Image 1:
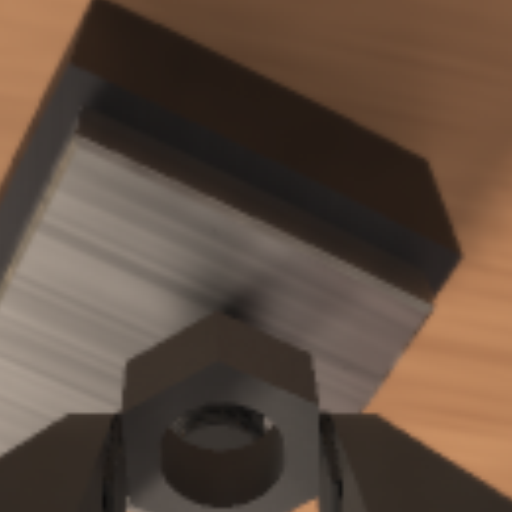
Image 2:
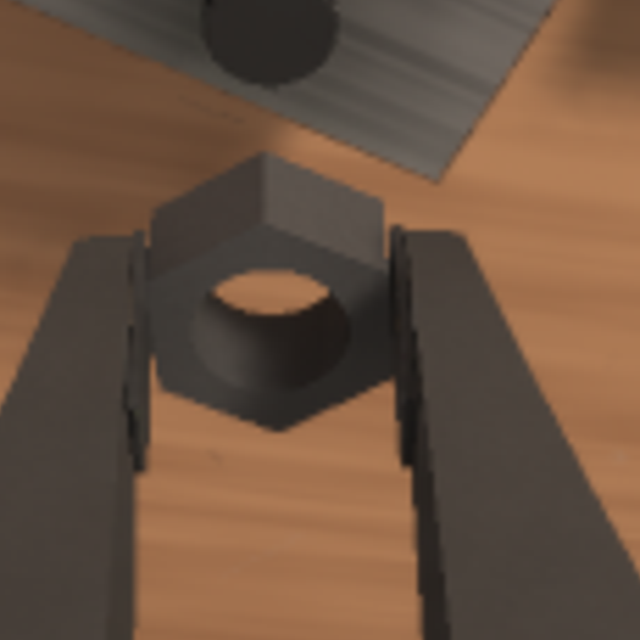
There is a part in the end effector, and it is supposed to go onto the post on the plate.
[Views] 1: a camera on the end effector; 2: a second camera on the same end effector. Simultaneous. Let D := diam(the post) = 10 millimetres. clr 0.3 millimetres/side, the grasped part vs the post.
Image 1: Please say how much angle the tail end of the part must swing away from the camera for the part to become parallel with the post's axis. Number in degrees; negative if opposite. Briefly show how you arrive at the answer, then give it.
If it were straight, the part would be seen about 33° from end-on
It's seen about 33° from end-on
Its tail end leans 33 - 33 = 0°
=> 0
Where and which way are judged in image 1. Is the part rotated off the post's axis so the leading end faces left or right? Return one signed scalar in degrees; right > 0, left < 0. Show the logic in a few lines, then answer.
Leading end at (220, 401)
10 mm back along its center line: (222, 467)
If it were straight, that would be at (220, 468)
The difference has a component of 1.8 px right
At about 12.28 px/mm, that's 1.8 / 12.28 = 0.1 mm
Its tail end leans asin(0.1 / 10) = 1° that way, so its leading end points left
=> -1
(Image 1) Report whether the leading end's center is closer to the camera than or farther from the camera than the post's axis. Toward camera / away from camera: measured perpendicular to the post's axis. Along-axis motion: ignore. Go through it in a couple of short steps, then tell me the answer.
Image 1: leading end at (220, 401), post at (217, 462)
Image 2: leading end at (271, 255), post at (271, 30)
Let g be the gap along the axis, d the offset away from image 1's camera, and s the offset to the right in image 1
s ≈ 0.3 mm
In image 1 it looks -5.4 mm out along the axis: 0.59 g + 0.81 d = -5.4
In image 2 it looks 15.9 mm out along the axis: 0.5 g - 0.87 d - 0.01 s = 15.9
Solving: g = 8.9 mm, d = -13.2 mm
=> closer
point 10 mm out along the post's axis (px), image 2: (273, 105)
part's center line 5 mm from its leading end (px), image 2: (271, 300)
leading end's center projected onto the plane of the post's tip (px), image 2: (269, 184)
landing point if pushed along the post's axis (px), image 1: (220, 348)
